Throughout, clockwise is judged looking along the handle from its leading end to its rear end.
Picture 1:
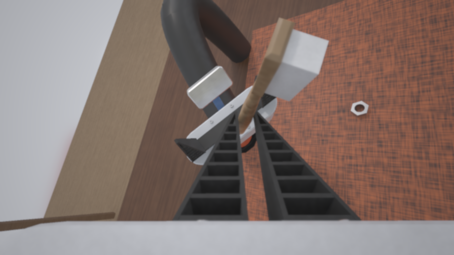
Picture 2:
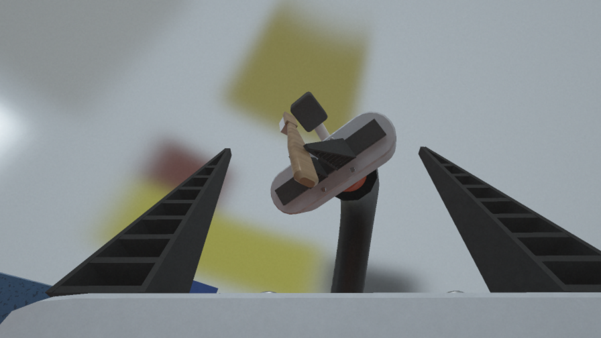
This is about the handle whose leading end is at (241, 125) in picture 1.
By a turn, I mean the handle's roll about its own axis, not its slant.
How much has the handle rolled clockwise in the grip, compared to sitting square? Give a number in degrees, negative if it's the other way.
-20
